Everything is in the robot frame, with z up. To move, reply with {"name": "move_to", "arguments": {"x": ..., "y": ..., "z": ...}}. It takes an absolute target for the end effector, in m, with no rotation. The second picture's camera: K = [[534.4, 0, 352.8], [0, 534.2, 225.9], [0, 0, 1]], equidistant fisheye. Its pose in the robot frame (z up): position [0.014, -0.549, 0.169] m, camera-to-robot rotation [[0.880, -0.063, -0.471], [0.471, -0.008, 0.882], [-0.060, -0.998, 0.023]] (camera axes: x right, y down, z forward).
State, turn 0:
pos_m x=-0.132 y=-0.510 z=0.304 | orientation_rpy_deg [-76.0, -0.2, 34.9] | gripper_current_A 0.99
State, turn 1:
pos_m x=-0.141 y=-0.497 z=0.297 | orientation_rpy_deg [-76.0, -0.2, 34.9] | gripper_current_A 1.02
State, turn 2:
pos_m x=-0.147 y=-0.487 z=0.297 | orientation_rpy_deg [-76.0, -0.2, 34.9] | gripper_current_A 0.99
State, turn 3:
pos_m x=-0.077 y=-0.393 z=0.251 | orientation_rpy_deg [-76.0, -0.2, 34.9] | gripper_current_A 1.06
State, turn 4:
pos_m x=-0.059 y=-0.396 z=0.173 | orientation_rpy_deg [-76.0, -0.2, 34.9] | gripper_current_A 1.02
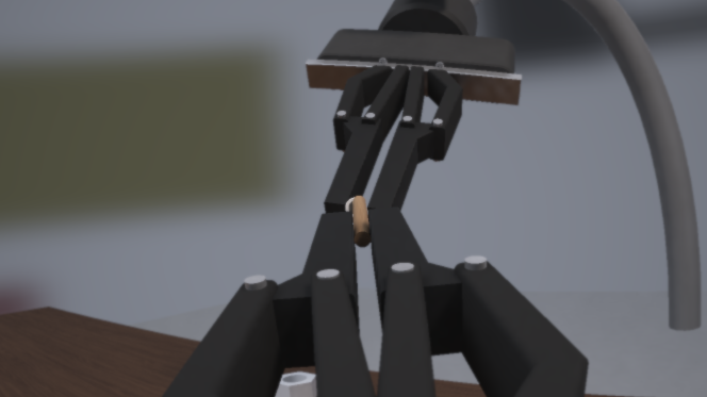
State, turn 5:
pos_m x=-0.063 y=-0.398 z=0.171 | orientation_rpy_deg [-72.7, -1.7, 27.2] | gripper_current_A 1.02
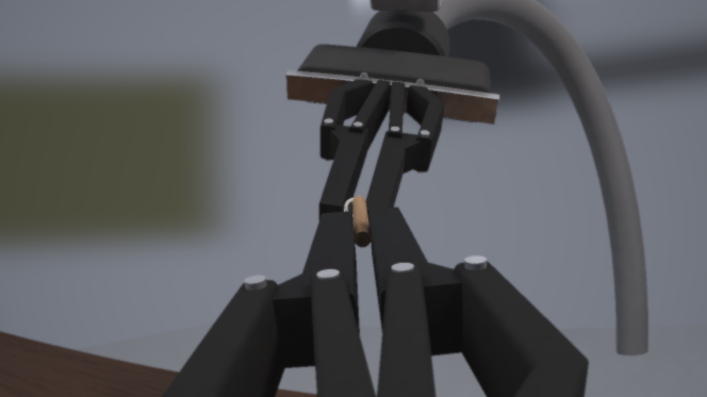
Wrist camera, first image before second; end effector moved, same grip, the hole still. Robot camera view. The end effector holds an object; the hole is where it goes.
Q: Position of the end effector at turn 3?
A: x=-0.077 y=-0.393 z=0.251
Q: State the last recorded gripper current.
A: 1.02 A
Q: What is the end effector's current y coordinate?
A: -0.398 m
